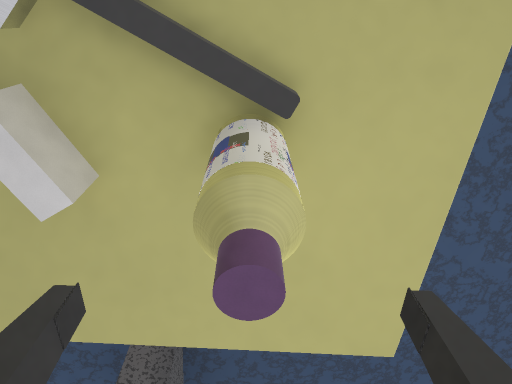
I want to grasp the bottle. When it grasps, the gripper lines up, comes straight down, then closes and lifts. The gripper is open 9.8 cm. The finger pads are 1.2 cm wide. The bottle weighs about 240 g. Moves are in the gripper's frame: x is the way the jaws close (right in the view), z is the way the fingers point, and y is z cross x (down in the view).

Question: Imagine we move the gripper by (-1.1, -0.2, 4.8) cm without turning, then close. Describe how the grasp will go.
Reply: A finger catches its edge, and pushes it aside.

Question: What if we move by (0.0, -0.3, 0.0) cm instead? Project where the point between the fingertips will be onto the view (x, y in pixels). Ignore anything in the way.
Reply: (245, 292)

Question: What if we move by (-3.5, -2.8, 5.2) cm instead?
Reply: (159, 150)
